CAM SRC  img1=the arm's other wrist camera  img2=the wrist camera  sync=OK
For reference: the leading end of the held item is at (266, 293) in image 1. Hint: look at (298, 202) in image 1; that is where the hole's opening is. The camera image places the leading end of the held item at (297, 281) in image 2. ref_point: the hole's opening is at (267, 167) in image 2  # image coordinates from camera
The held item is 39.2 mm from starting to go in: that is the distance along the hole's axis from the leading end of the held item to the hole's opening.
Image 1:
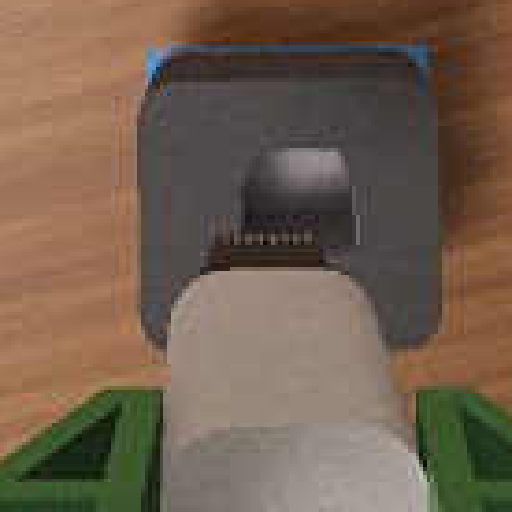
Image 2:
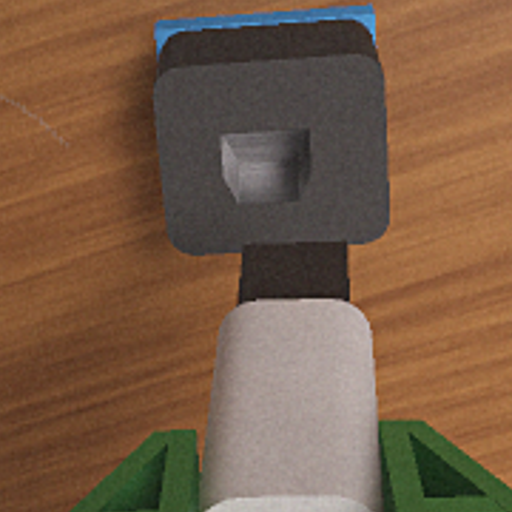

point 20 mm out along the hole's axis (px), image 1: (298, 249)
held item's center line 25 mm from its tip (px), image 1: (276, 376)
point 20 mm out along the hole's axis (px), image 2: (269, 217)
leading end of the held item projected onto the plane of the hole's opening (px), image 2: (288, 172)
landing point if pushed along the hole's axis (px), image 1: (270, 193)
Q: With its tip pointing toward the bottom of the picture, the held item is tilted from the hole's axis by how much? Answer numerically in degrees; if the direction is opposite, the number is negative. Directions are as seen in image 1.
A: 1.3
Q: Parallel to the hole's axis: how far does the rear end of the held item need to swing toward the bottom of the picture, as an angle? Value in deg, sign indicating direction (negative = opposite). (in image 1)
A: 1.3
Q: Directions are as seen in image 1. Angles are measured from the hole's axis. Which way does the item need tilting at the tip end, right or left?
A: Right
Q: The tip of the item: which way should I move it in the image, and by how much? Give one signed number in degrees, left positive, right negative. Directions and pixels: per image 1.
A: -2.8°
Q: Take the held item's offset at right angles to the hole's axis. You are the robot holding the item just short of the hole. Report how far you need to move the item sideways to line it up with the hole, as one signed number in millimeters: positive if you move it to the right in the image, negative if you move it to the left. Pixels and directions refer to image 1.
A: +3 mm
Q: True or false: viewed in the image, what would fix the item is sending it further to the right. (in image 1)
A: True
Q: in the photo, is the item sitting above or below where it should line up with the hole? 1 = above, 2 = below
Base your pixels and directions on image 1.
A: 1
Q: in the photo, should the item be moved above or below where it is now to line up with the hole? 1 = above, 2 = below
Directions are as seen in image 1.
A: 2
